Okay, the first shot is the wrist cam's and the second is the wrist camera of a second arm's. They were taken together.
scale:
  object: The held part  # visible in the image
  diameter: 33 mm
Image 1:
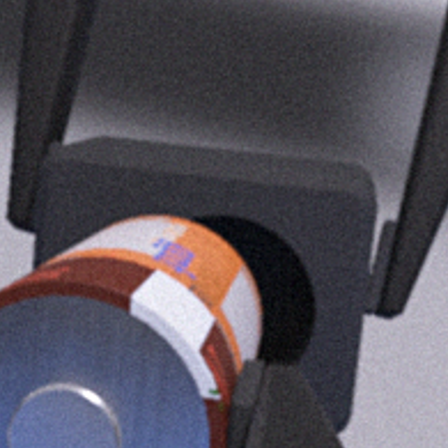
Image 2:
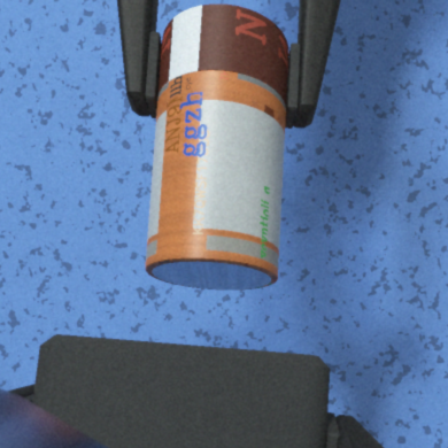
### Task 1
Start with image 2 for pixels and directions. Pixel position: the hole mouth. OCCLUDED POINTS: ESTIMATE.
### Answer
(174, 355)

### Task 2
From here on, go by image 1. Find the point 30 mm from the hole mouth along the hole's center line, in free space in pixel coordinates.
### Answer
(196, 352)

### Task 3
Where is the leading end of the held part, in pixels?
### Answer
(158, 318)

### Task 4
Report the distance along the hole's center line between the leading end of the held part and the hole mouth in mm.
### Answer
20.2 mm

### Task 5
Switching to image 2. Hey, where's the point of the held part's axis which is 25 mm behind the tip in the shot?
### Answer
(217, 181)

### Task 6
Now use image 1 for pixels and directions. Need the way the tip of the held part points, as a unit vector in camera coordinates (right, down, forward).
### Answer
[0.06, -0.15, 0.99]

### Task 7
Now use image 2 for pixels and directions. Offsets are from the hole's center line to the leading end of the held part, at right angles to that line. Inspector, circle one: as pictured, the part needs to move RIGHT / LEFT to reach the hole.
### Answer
Left

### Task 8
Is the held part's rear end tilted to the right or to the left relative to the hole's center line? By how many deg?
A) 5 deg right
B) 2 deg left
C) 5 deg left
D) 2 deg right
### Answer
B

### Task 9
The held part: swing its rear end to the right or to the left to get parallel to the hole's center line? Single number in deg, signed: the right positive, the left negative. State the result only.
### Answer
+2

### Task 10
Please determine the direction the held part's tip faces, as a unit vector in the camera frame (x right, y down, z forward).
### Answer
[-0.05, 0.99, -0.10]

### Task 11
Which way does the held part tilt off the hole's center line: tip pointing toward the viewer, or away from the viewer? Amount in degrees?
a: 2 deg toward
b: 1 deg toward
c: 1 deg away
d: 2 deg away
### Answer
d

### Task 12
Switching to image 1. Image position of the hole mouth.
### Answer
(221, 308)

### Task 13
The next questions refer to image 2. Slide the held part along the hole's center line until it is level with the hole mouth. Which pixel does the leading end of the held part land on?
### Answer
(205, 357)

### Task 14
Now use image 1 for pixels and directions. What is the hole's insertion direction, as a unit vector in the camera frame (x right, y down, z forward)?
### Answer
[0.09, -0.18, 0.98]

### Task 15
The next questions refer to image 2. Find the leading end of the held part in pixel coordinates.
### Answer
(212, 277)

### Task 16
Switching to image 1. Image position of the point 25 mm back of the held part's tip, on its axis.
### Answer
(129, 355)

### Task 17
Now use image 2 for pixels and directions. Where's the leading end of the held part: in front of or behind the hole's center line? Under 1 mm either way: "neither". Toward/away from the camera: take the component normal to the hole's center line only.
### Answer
In front

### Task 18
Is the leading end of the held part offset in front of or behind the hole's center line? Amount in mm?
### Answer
In front, 2.6 mm

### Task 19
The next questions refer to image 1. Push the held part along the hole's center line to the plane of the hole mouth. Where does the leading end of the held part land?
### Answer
(179, 292)

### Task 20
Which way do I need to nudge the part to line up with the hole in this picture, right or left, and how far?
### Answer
Right, 7.5 mm

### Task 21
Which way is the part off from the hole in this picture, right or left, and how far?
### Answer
Left, 7.5 mm

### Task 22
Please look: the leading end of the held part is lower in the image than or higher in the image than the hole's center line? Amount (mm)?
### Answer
Higher, 2.8 mm
